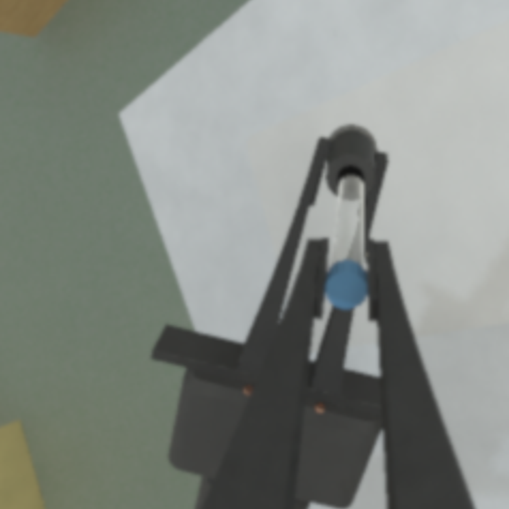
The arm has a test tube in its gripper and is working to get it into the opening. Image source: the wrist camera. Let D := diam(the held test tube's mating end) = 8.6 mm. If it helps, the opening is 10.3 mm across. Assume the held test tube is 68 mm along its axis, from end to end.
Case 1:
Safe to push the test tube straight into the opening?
Yes. It's lined up and straight, so push it straight in.

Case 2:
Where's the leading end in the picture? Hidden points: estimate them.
[351, 186]

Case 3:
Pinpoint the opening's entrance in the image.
[350, 178]

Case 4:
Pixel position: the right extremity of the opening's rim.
[364, 178]

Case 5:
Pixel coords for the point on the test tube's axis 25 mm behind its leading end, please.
[350, 216]

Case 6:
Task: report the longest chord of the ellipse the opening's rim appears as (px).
28

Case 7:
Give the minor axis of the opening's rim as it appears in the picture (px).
26

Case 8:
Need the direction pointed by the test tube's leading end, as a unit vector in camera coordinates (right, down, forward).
[0.09, -0.37, 0.92]

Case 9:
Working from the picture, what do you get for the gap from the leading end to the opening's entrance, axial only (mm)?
8.8

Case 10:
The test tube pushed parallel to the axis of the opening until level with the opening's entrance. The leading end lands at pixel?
[351, 177]

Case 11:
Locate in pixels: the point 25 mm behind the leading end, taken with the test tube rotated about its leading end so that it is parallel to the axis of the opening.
[351, 216]

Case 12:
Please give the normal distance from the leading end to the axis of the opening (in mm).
0.5

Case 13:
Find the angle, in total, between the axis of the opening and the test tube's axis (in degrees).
1
